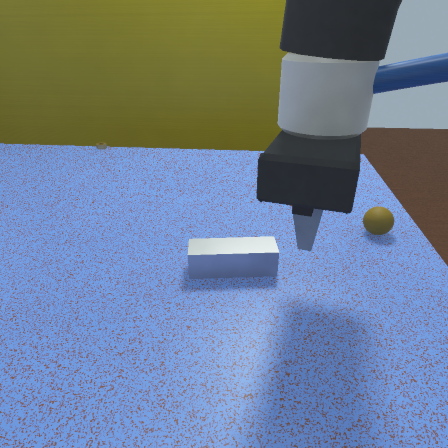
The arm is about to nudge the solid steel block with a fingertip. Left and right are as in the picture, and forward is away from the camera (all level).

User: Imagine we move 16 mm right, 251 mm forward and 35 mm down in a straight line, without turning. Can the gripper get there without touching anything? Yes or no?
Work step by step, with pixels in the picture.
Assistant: Path of the gripper's tip: [305, 246] to [278, 171]
Height above the table: 45 mm to 10 mm
Nothing is in the way.
Answer: Yes
